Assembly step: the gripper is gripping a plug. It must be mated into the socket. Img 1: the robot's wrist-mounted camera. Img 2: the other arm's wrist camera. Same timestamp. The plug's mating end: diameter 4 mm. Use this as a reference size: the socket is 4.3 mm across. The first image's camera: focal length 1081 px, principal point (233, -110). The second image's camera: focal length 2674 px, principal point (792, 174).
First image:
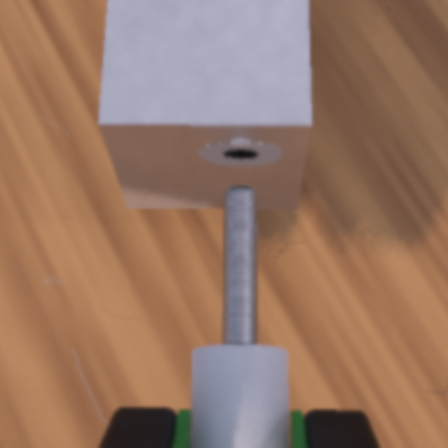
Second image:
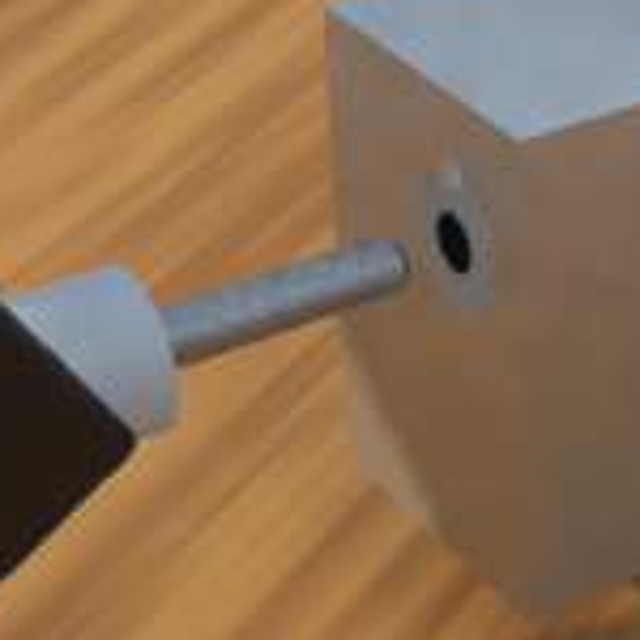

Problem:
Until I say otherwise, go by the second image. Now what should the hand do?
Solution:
It's lined up and straight, so slide it straight in.

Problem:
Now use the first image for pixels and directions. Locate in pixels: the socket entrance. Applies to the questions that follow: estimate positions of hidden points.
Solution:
(240, 154)

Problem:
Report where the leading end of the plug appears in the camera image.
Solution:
(240, 188)

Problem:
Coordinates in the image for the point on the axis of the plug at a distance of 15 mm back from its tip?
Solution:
(240, 322)

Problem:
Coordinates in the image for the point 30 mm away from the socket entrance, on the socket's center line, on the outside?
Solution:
(238, 429)

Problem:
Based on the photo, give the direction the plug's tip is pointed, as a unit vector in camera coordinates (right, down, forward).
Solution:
[0.01, -0.86, 0.51]

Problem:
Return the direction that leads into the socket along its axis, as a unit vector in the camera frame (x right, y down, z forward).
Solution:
[0.01, -0.86, 0.51]

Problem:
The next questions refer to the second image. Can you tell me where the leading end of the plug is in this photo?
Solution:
(397, 260)

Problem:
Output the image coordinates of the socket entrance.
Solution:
(454, 242)

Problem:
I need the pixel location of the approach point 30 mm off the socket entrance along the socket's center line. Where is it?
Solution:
(14, 388)

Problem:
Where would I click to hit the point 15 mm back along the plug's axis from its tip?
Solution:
(183, 333)

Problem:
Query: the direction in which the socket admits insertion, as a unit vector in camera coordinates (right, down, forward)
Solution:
[0.79, -0.27, 0.56]

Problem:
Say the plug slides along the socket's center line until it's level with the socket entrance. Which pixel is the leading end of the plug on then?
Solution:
(454, 242)

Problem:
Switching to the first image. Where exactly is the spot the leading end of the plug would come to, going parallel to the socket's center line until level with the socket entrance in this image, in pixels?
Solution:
(240, 153)
